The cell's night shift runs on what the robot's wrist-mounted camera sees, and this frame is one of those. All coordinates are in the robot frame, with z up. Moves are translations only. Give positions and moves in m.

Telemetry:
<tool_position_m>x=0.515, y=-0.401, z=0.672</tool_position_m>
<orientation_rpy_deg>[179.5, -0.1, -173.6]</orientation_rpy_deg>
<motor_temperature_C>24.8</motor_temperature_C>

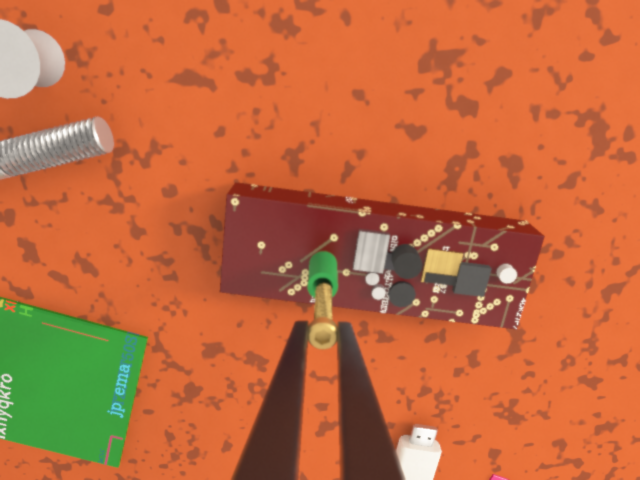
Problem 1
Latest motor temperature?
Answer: 24.8 C

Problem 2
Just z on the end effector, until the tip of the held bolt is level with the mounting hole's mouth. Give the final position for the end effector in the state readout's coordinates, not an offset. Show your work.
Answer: Now at x=0.515, y=-0.401, z=0.672
Move by x=0.000, y=0.000, z=-0.003
x: 0.515 + 0.000 = 0.515
y: -0.401 + 0.000 = -0.401
z: 0.672 - 0.003 = 0.669
Answer: x=0.515, y=-0.401, z=0.669
